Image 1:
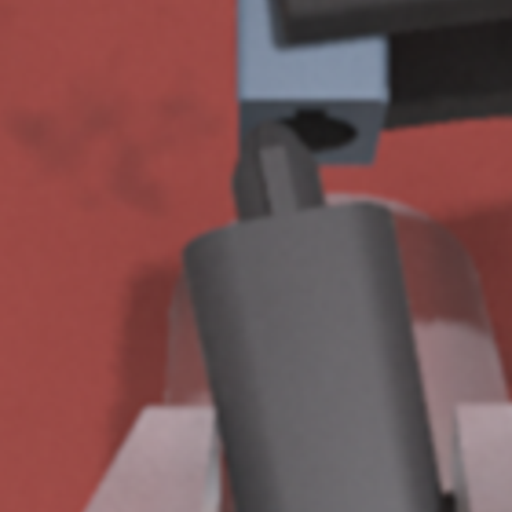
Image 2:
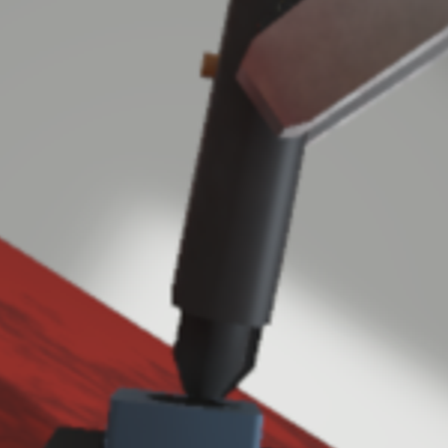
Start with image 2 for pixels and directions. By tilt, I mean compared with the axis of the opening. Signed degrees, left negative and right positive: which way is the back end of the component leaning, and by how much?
+5°

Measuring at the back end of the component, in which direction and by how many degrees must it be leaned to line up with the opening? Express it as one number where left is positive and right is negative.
+5°

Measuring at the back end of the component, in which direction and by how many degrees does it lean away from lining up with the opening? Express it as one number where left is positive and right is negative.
-5°

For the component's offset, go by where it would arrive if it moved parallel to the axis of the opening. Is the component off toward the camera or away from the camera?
away from the camera

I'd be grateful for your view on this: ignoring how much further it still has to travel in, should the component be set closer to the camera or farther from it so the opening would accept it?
closer

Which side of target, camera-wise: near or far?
Far.

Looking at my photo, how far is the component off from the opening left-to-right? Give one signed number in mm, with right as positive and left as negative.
+1.5 mm

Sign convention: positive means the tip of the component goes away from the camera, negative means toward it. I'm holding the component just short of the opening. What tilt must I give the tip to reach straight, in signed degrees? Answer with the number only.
-10

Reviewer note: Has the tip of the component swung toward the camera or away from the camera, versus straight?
The tip has swung 10° away from the camera.

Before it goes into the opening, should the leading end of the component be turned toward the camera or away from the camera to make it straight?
toward
